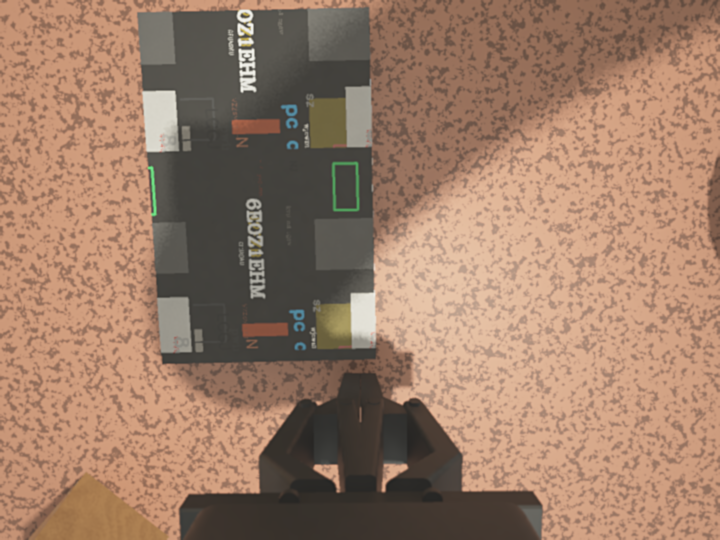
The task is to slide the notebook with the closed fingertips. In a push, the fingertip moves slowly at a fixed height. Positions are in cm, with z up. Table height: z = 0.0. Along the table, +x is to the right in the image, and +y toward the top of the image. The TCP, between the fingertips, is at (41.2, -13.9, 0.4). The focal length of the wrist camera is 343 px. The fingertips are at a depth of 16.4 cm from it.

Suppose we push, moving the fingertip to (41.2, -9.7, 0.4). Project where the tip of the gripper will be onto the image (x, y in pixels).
(359, 304)

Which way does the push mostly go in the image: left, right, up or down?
up

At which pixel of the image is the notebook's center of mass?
(265, 195)

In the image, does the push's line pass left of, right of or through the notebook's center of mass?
Right of it

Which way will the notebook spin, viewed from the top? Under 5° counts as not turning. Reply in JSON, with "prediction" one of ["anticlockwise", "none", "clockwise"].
{"prediction": "anticlockwise"}
